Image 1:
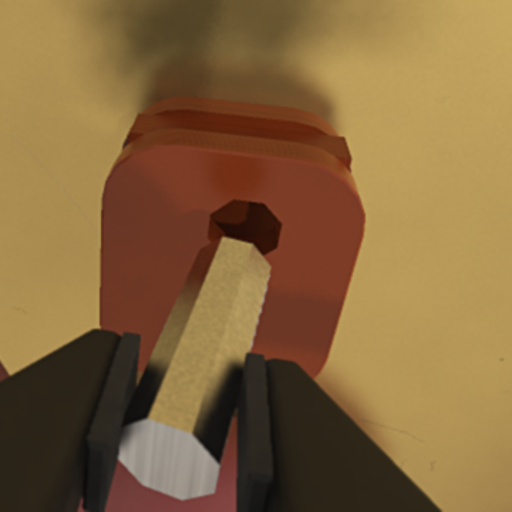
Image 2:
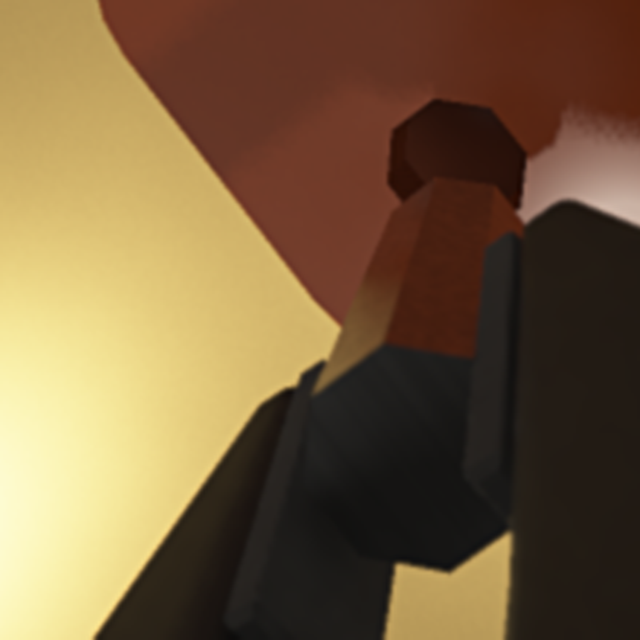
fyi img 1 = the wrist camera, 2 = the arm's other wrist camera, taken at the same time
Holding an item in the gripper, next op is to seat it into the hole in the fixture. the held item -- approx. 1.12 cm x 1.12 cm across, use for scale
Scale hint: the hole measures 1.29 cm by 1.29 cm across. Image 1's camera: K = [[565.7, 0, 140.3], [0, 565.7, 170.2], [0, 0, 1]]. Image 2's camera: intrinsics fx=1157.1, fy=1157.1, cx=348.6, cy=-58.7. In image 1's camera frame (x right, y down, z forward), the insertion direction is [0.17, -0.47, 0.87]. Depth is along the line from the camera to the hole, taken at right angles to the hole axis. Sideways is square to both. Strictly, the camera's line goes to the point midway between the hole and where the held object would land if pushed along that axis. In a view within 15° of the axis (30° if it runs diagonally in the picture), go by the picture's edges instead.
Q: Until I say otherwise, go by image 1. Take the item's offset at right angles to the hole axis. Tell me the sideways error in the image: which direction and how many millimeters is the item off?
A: Left, 1.6 mm

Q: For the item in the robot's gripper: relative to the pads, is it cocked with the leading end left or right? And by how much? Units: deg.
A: right, 10°

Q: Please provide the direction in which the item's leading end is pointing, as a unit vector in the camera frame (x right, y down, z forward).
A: [0.34, -0.44, 0.83]

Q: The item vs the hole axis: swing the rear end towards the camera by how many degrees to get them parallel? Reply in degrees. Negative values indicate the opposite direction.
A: -1

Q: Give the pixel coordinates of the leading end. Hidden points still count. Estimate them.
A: (233, 269)

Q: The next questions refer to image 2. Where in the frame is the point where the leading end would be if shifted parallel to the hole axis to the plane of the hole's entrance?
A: (490, 182)

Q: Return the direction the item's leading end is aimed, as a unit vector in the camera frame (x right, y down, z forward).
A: [0.15, -0.04, 0.99]

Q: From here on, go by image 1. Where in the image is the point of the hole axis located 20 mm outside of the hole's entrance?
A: (241, 304)

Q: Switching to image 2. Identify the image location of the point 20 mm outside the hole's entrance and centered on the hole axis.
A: (404, 256)

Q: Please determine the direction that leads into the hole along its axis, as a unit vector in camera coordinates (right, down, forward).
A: [0.28, -0.15, 0.95]

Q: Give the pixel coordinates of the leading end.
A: (458, 249)

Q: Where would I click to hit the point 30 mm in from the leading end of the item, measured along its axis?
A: (424, 417)

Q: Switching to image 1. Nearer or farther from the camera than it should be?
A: nearer

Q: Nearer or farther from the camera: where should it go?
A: farther

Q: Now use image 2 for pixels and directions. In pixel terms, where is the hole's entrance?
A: (455, 168)

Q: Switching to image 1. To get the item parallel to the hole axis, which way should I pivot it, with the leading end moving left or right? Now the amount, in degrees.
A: left, 10°

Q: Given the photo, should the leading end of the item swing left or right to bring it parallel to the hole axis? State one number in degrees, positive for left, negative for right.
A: +10

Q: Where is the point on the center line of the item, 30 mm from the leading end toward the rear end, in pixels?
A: (178, 424)

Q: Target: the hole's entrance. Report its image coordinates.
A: (243, 231)

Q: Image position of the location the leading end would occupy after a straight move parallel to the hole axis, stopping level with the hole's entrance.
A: (235, 216)
